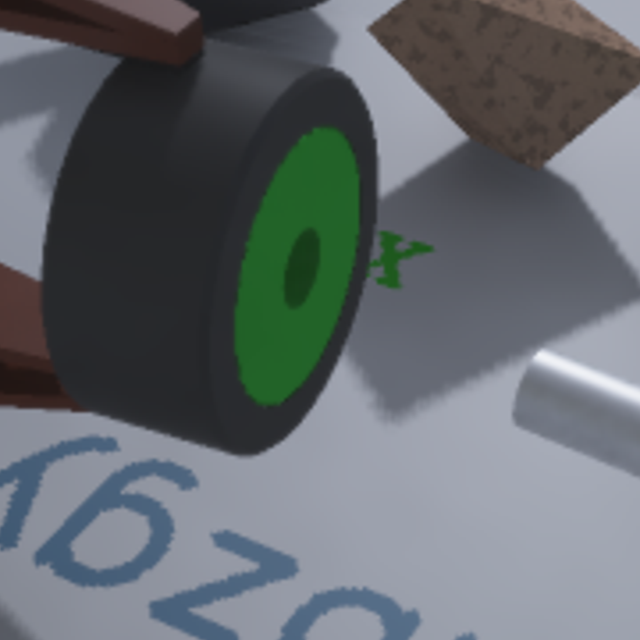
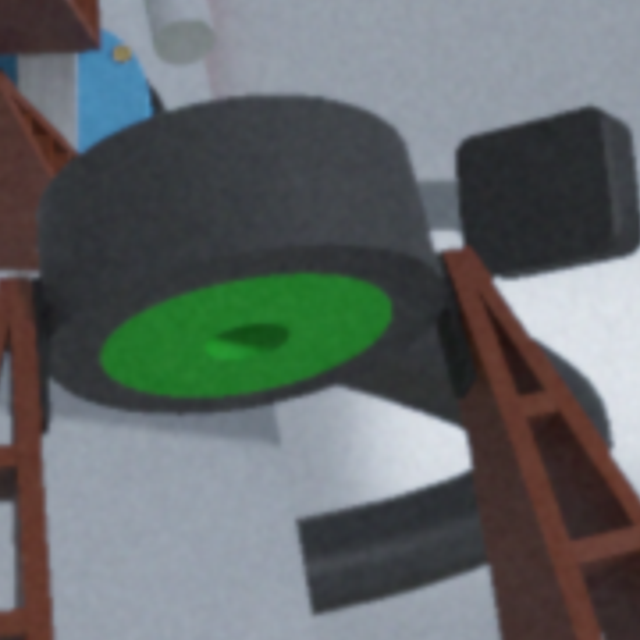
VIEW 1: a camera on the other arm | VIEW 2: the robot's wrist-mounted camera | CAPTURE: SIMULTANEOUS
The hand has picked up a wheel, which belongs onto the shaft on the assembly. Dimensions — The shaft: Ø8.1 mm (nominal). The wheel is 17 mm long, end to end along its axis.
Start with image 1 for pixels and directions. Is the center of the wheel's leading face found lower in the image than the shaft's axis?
no
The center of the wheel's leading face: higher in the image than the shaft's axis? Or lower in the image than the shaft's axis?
higher
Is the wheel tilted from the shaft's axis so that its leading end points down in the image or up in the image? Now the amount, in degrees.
up, 7°
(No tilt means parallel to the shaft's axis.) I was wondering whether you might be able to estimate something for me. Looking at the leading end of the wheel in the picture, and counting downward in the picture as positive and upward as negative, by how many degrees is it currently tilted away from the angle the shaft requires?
-7°
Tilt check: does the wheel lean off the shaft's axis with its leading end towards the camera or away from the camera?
away
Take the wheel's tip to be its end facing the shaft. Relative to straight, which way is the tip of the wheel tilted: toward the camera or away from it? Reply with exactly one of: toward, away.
away
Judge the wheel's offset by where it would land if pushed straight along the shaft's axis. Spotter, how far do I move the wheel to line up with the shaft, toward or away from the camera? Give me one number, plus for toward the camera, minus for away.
+2.9 mm
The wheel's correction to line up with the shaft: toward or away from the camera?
Toward
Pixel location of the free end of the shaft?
(533, 387)
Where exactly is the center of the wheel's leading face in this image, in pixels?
(302, 268)
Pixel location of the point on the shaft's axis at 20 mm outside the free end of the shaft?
(357, 315)
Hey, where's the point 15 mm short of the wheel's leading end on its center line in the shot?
(171, 234)
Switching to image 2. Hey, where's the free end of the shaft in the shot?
(184, 42)
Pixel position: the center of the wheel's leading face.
(224, 198)
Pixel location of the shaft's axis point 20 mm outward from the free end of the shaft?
(210, 158)
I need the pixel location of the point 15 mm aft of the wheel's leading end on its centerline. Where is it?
(244, 322)
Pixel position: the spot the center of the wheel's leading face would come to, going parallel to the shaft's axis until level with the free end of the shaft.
(184, 21)
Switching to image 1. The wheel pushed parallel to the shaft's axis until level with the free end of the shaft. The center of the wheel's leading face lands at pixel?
(552, 369)
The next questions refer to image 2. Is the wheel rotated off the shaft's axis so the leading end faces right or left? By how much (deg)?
right, 2°
